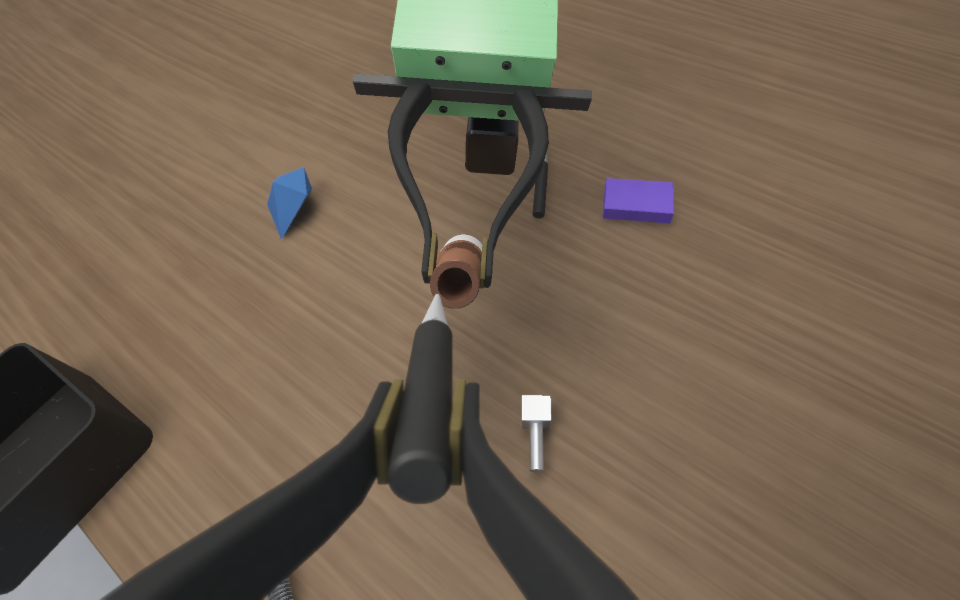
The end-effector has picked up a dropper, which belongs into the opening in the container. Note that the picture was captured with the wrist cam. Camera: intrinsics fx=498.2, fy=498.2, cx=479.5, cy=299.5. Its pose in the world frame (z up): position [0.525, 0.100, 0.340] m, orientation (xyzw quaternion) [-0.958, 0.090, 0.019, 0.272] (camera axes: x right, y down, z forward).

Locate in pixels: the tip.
x=437, y=296
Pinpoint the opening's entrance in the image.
x=454, y=284
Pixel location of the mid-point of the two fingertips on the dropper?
x=430, y=403
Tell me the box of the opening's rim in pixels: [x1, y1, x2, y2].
[437, 267, 472, 301]
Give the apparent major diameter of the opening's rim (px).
35
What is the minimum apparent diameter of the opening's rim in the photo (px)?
34
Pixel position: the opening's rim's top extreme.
x=454, y=267
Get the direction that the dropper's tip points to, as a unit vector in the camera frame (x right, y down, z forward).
[-0.05, -0.31, 0.95]
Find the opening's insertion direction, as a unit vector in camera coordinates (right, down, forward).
[0.01, -0.22, 0.98]
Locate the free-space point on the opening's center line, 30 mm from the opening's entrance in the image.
x=450, y=299
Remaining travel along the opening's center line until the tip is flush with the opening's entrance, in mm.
Hard to tell from nearly end-on: about 22 to 45 mm. A look from the side would settle it.
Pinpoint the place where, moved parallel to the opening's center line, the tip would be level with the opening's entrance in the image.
x=443, y=283
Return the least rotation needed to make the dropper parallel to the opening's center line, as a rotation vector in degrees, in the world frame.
[-6, -2, -2]
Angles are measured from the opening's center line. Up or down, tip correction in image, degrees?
Down 6°
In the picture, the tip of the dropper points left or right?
left
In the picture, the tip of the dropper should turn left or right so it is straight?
right
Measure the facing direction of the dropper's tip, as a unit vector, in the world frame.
[0.02, 0.77, -0.64]
